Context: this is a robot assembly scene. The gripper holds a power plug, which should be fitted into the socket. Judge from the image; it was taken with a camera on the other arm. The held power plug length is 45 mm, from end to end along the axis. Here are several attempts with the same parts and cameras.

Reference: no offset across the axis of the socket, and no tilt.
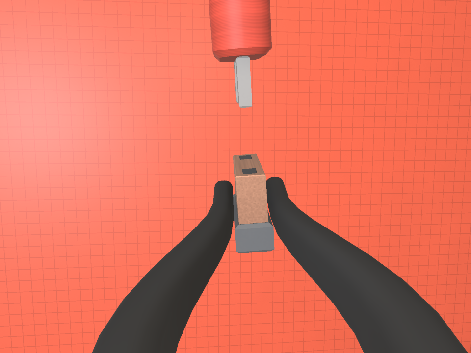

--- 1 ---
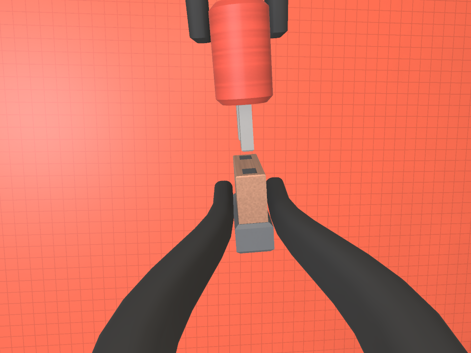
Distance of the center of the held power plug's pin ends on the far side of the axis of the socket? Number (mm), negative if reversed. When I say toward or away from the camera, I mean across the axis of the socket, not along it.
0
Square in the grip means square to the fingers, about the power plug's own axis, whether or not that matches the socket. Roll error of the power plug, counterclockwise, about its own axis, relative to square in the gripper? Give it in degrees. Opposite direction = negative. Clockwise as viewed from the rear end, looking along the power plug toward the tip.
0
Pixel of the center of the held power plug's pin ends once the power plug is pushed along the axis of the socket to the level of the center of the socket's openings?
(246, 163)

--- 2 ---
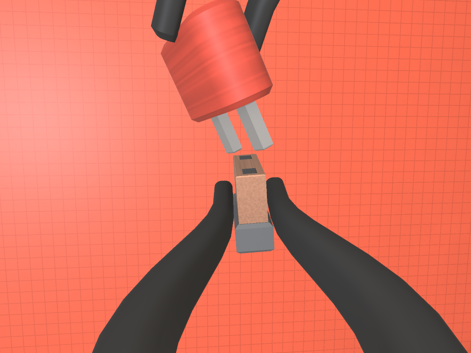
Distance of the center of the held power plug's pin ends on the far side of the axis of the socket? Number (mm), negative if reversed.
-4
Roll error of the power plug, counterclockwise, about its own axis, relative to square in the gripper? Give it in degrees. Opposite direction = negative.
-6
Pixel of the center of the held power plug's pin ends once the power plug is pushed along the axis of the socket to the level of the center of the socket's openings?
(249, 166)

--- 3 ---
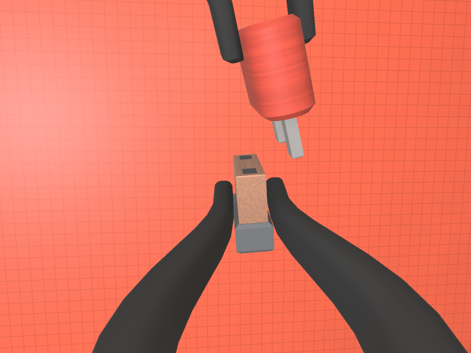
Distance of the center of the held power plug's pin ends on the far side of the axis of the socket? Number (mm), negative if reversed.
+7
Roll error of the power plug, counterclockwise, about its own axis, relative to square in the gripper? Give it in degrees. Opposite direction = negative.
0
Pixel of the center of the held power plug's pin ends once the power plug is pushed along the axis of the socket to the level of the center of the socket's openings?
(289, 157)

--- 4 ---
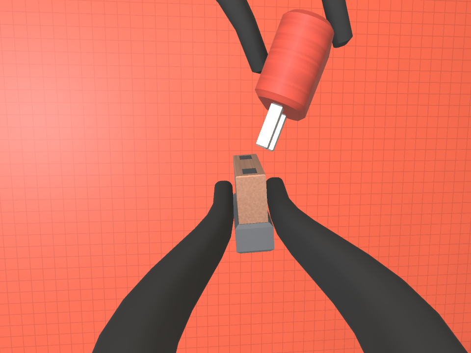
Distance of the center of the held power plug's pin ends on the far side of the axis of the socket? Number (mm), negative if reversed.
+6
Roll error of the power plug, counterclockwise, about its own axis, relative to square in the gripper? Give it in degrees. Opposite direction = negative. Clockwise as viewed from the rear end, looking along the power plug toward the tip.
+9
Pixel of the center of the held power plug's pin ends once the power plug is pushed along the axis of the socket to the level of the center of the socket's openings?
(265, 159)

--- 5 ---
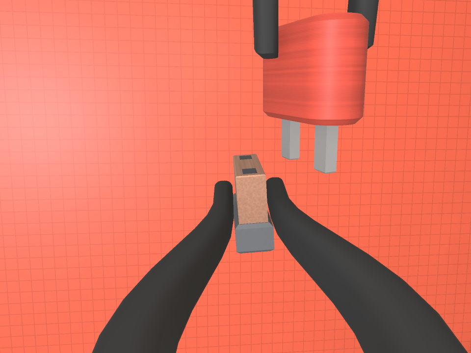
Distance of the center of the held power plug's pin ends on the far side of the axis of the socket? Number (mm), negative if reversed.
-7
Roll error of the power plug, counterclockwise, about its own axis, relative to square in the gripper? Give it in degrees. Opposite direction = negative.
+19
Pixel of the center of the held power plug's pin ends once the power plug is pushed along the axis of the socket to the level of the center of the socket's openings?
(306, 165)

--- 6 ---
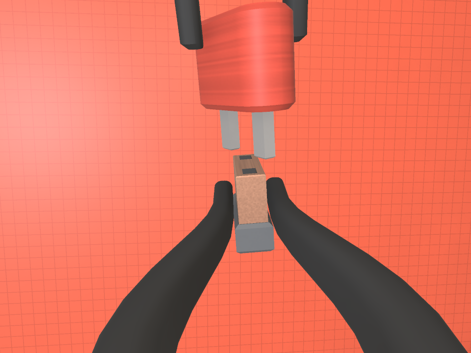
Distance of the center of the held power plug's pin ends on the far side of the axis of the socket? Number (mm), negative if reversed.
-5
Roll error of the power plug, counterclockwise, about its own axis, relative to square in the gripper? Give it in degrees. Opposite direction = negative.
+29
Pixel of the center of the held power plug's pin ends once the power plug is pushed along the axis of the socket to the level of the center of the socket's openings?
(247, 166)

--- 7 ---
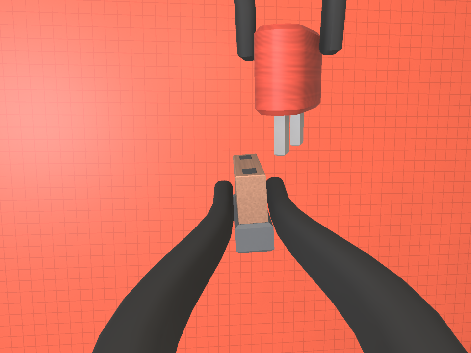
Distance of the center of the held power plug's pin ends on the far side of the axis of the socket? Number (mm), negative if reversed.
+16
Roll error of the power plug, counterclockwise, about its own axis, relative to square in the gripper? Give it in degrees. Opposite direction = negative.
-25
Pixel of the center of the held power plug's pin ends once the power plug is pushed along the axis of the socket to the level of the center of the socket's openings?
(289, 152)
